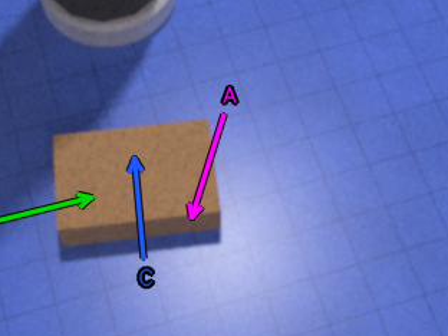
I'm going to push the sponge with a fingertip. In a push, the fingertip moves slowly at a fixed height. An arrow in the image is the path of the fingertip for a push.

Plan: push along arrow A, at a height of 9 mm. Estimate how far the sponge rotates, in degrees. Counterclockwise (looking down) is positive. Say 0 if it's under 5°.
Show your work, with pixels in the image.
The push goes from (223, 114) to (191, 217).
In the image, it goes mostly down.
The center of mass is at (136, 182).
The push's line passes right of the center of mass.
Pushing down, right of the center of mass, turns it clockwise.
Answer: -42
